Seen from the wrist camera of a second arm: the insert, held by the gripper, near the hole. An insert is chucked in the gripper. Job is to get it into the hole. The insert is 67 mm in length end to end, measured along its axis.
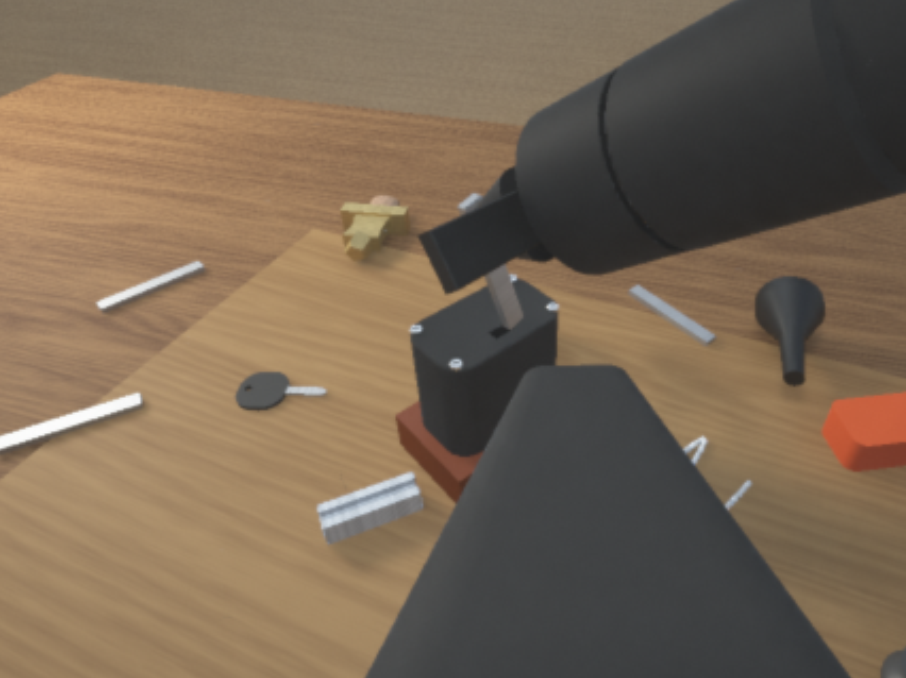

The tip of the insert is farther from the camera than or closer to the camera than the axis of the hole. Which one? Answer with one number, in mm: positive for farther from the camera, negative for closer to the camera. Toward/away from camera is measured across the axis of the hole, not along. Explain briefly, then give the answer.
Lower end at (513, 322), hole at (501, 330)
Gap along the axis ≈ 10.5 mm
Pushed straight in, it lands at (514, 339)
Its miss has a component of 10.0 px closer to the camera
Scale that way ≈ 1.5 px/mm
Offset = 10.0 / 1.5 = 6.7 mm
=> -6.7
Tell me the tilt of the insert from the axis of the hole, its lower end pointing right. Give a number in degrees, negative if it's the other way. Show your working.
Lower end at (513, 322)
50 mm back along its center line: (482, 235)
If it were straight, that would be at (512, 224)
The difference has a component of 30.2 px left
At about 2.6 px/mm, that's 30.2 / 2.6 = 11.6 mm
Its rear end leans asin(11.6 / 50) = 13° that way, so its lower end points right
=> 13
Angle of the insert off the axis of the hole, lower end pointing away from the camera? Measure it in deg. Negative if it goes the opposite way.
6
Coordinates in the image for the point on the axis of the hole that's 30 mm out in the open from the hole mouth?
(499, 277)
